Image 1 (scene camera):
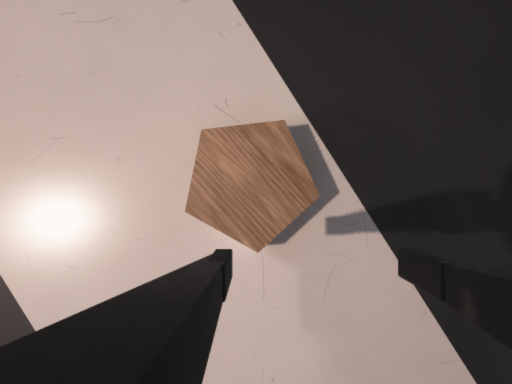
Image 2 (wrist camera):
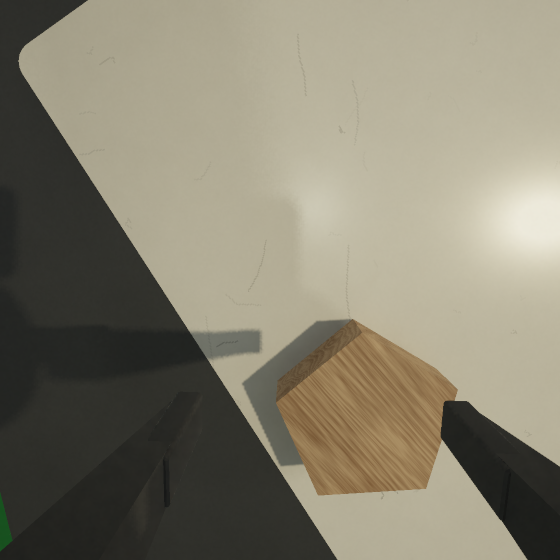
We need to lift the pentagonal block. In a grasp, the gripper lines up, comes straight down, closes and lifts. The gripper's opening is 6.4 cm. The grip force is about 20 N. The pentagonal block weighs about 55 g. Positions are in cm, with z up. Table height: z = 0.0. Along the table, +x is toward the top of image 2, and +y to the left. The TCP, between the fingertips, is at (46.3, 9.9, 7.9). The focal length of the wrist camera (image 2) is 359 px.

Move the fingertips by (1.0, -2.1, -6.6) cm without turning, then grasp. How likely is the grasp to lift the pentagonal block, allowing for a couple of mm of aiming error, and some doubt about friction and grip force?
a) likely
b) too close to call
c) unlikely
c
